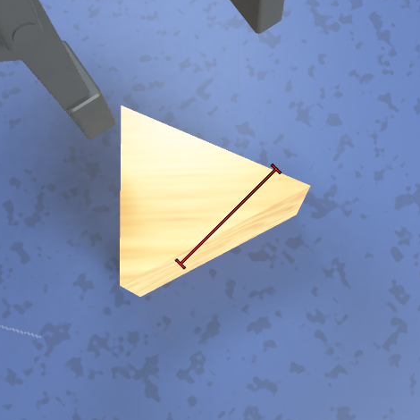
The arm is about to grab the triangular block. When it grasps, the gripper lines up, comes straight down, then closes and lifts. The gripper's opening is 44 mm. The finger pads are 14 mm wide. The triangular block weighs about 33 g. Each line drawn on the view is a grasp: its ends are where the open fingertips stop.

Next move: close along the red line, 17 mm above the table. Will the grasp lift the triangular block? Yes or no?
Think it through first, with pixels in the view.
Open fingertips: [180, 263] and [276, 168]
Way in: a finger hits the triangular block at [152, 236].
Answer: No
